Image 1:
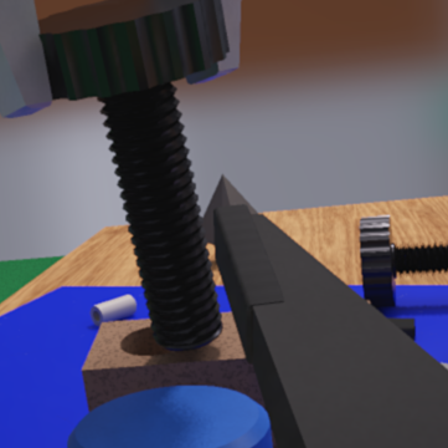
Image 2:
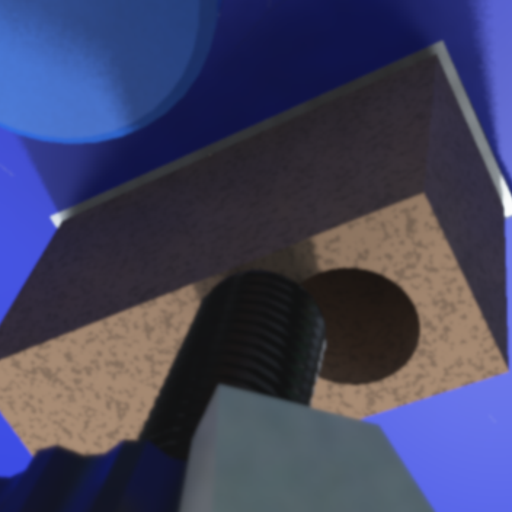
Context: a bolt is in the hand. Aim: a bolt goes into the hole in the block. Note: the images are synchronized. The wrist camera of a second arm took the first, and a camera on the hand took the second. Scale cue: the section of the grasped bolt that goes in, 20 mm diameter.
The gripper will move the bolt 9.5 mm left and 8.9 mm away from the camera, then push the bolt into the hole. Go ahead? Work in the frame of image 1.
No. Tilt the bolt's tail end 4 degrees right and 6 degrees away from the camera, pivoting on its tip. Then make that move, and guide it straight in.
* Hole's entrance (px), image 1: (156, 339)
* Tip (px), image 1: (189, 333)
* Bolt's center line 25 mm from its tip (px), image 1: (171, 251)
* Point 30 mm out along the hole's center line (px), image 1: (141, 240)
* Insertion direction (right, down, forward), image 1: [0.13, 0.95, 0.29]
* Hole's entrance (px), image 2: (350, 328)
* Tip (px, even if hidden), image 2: (261, 328)
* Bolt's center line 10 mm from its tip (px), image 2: (250, 358)
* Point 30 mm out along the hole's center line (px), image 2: (329, 449)
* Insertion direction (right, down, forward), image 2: [0.19, -0.58, 0.79]
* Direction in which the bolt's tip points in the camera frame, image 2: [0.19, -0.48, 0.86]
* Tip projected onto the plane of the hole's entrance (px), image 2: (265, 313)
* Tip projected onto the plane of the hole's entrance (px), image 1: (191, 347)
